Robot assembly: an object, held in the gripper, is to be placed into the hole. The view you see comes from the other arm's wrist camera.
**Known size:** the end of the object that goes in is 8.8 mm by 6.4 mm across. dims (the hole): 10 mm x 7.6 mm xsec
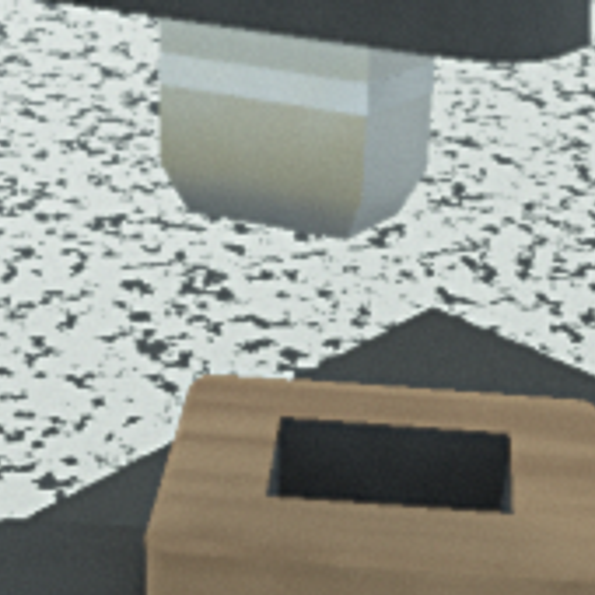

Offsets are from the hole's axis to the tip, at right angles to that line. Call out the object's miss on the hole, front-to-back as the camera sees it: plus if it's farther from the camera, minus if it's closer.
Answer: +5 mm

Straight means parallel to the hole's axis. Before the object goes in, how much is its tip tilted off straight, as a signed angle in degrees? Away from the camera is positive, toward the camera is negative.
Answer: -5°

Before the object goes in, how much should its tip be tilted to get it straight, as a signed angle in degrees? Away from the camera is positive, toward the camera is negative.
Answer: +5°

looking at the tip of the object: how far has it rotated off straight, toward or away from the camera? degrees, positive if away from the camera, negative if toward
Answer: -5°

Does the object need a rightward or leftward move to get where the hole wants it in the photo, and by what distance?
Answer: Rightward, 5 mm
